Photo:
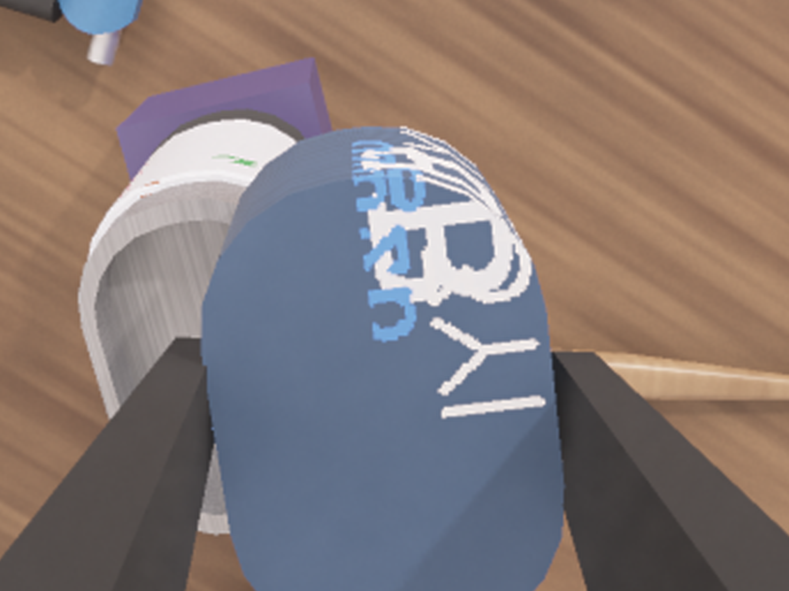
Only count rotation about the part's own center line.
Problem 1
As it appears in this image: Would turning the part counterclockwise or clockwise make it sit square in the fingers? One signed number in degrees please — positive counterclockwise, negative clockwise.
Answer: -9

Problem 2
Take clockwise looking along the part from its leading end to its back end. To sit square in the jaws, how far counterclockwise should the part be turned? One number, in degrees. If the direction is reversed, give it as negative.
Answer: 9

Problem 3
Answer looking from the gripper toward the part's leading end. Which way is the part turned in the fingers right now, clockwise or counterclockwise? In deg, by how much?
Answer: counterclockwise, 9°

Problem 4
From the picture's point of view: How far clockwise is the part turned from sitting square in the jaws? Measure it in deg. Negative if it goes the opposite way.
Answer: -9
